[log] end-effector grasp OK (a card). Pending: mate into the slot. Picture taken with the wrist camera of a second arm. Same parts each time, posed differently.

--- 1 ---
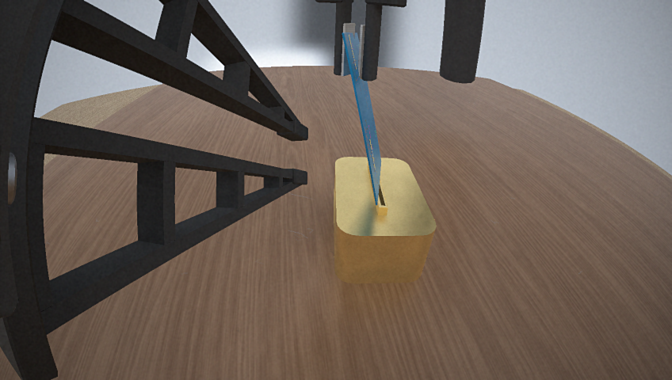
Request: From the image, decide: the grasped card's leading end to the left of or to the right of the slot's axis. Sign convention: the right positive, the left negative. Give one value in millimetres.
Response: 1.5

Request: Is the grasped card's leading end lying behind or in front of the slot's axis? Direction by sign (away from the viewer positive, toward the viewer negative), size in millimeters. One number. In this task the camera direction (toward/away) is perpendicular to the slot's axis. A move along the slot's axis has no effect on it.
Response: -6.3
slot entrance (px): (376, 180)
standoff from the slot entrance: 3.3 mm

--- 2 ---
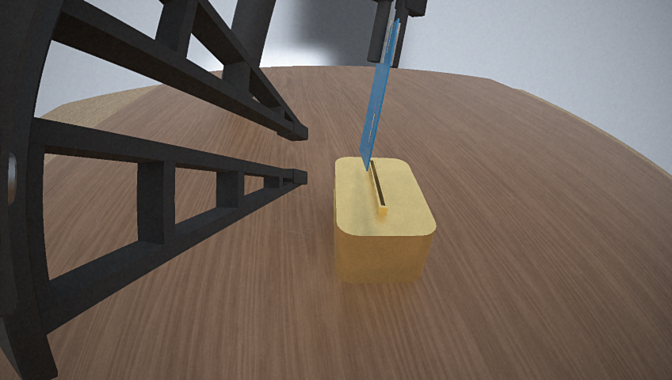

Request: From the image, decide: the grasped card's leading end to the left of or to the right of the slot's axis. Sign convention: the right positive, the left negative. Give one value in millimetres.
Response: -10.1

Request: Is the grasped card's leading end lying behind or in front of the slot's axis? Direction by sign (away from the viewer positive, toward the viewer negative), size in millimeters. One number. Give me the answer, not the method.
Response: 11.2
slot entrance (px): (376, 180)
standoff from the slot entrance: 7.8 mm

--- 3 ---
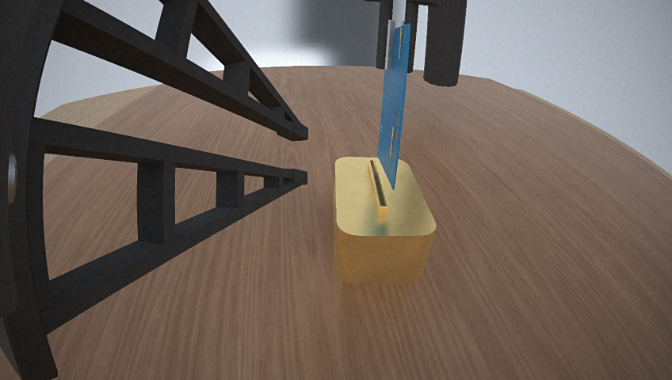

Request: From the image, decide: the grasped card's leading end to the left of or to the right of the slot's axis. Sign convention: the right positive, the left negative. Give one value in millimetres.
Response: 4.3

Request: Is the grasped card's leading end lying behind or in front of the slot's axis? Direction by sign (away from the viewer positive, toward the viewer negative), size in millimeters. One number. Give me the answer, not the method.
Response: 2.8
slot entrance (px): (376, 180)
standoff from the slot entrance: 5.6 mm

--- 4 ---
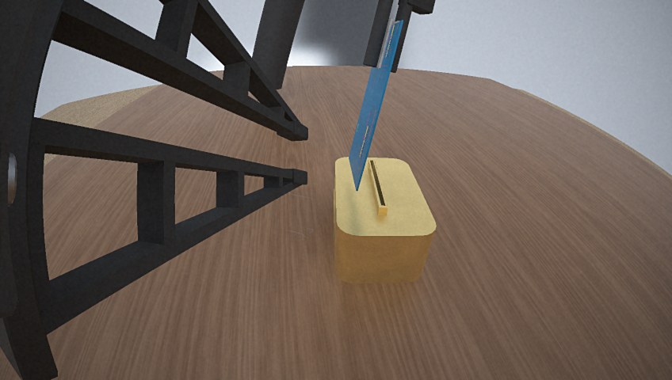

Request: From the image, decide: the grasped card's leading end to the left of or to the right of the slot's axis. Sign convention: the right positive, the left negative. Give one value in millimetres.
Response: -15.1

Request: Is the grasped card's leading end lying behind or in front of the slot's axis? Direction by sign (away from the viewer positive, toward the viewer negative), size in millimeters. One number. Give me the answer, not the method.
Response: -7.4
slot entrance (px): (376, 180)
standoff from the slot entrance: 7.7 mm

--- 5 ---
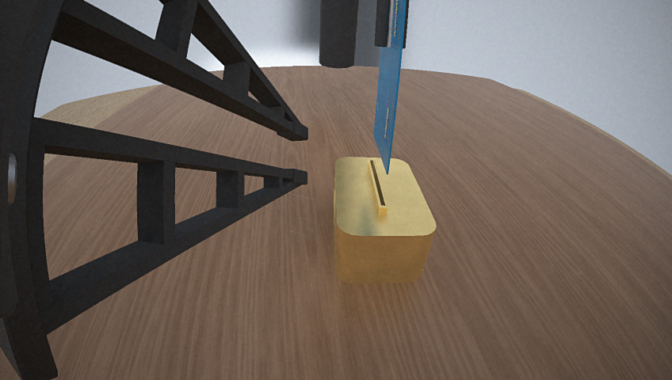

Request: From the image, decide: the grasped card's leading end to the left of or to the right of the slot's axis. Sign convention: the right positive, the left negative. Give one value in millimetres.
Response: 0.0

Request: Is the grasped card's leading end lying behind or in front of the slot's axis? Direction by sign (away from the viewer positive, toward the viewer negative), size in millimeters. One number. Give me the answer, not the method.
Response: 0.0
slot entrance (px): (376, 180)
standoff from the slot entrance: 18.7 mm

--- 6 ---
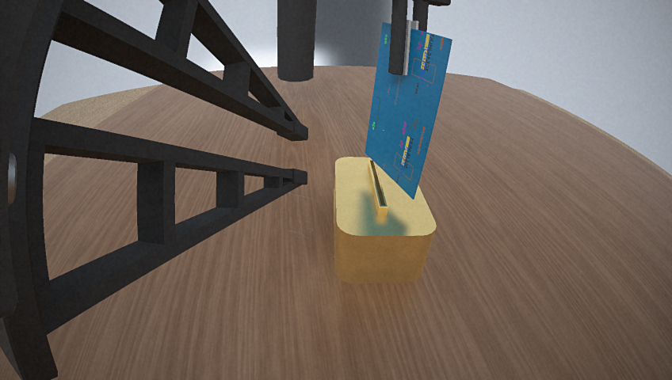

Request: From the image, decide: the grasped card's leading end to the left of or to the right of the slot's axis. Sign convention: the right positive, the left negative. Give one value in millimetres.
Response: 5.8

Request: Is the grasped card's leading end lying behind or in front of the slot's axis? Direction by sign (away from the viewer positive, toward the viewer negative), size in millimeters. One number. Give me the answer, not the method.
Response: -1.1
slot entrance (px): (376, 180)
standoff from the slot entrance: 5.8 mm

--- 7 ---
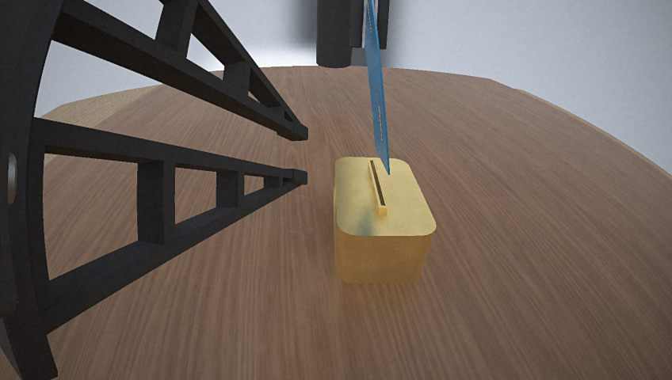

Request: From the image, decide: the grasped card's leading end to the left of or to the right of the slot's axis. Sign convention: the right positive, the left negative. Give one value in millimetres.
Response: 1.4

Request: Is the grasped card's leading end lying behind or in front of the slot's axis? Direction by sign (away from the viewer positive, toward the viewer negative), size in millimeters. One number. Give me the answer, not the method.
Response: -10.1
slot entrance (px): (376, 180)
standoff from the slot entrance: 19.0 mm

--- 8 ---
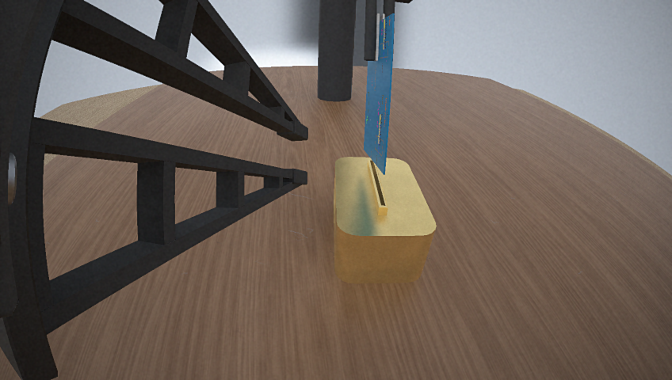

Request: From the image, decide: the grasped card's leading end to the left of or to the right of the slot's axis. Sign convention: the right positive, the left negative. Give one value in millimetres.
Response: -3.8

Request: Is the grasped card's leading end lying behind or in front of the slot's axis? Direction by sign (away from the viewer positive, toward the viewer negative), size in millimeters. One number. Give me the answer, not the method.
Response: 7.7
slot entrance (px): (376, 180)
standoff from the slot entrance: 9.3 mm
